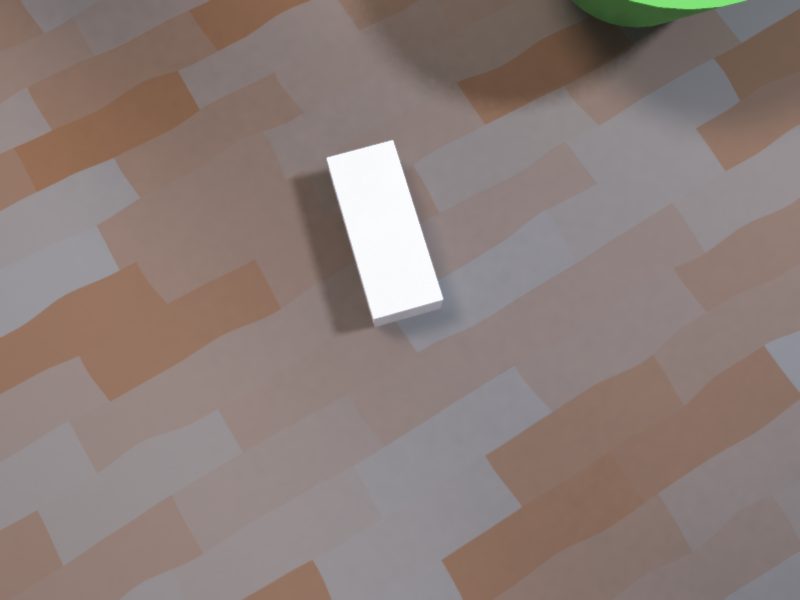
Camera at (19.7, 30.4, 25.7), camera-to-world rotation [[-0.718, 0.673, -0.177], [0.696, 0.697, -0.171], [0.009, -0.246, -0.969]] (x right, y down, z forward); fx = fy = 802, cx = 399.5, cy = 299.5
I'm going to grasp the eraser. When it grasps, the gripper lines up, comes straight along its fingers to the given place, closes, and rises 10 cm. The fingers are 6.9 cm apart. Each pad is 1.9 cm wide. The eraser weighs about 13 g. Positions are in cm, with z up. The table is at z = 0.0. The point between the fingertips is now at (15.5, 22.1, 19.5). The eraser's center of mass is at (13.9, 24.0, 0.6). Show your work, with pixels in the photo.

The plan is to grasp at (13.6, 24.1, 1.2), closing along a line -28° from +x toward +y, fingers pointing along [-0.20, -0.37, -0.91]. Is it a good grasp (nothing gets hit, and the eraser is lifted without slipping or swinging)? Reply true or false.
Open fingertips: (290, 250) and (496, 194)
Their height above the table: 1.2 cm
Way in: clear.
The fingers overlap it by 0.5 cm from their tips.
Width at the pads: 2.1 cm
Once gripped, the pads press on it head-on.
Weight: about 13 g
Center of mass: (383, 233)
The pads can hold that.
Answer: true
